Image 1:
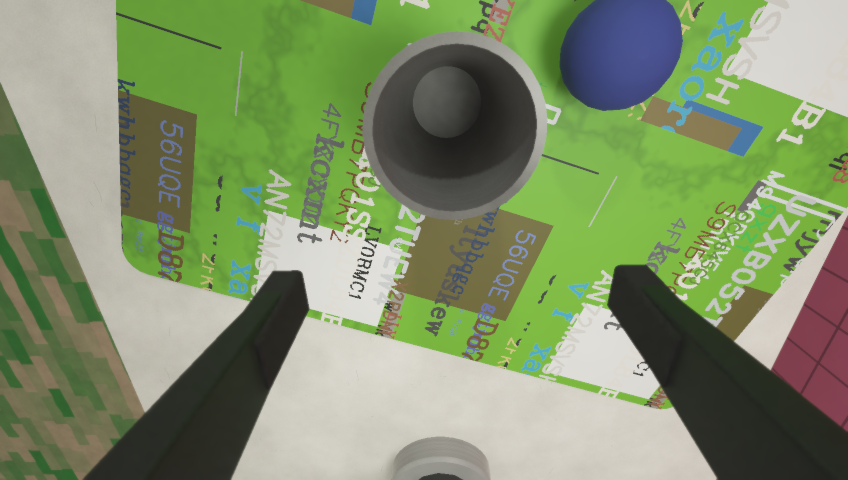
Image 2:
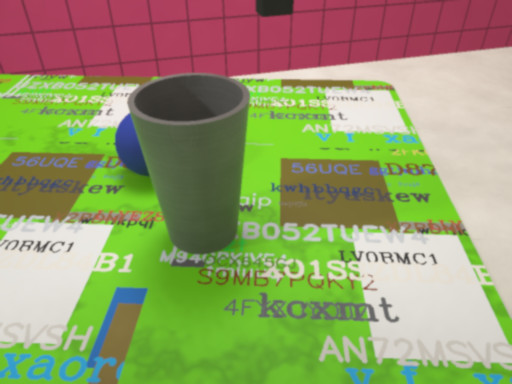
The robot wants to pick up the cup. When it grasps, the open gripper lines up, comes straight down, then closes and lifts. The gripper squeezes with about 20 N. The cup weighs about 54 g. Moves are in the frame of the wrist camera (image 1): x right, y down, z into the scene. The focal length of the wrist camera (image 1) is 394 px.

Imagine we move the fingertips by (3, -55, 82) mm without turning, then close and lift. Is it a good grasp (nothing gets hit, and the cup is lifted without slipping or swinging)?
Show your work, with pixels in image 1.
Open fingertips: (364, 154) and (535, 150)
Their height above the table: 49 mm
Way in: clear.
The fingers overlap it by 47 mm from their tips.
Width at the pads: 58 mm
Once gripped, the pads press on it about 5° from head-on.
Weight: about 54 g
Center of mass: (449, 114), 17 mm horizontally from the middle of where it's gripped
The pads can hold that.
Answer: Yes

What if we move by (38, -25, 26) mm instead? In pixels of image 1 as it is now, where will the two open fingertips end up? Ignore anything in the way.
(442, 207) and (688, 202)

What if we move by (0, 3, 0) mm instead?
(306, 299) and (609, 295)
